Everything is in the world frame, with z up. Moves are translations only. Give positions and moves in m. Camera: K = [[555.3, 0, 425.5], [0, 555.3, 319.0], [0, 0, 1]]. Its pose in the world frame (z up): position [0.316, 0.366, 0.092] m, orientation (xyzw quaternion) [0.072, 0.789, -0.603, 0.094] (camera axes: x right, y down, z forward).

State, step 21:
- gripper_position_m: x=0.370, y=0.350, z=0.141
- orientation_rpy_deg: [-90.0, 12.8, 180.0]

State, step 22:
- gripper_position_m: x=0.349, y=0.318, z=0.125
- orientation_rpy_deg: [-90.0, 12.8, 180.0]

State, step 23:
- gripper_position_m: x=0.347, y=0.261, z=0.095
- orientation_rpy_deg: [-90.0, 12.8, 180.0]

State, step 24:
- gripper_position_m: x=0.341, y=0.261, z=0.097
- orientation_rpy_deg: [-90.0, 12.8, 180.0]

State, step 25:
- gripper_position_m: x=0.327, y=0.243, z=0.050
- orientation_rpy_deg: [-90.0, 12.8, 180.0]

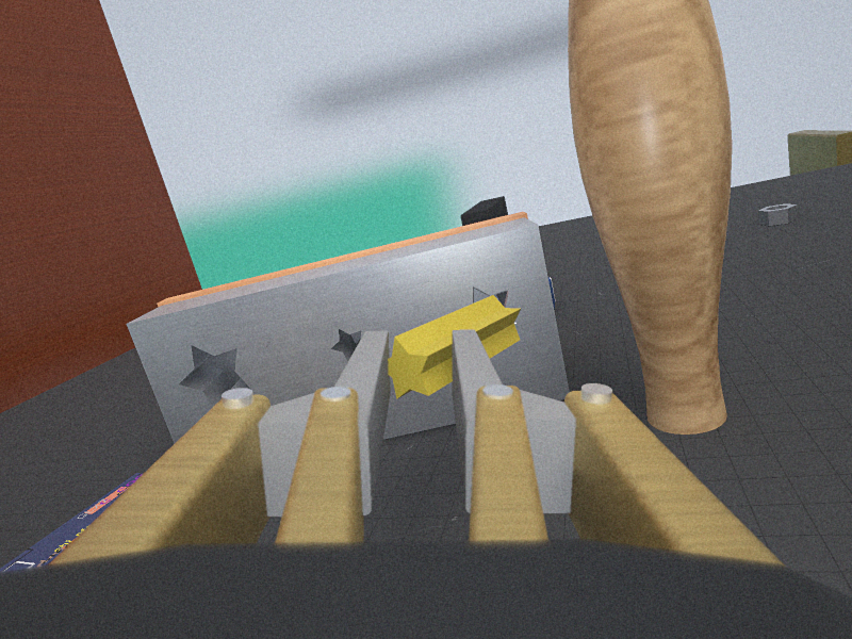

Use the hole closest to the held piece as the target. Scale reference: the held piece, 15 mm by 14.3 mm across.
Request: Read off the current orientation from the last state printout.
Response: [-90.0, 12.8, 180.0]
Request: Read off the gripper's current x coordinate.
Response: 0.327 m
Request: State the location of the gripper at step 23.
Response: x=0.347, y=0.261, z=0.095
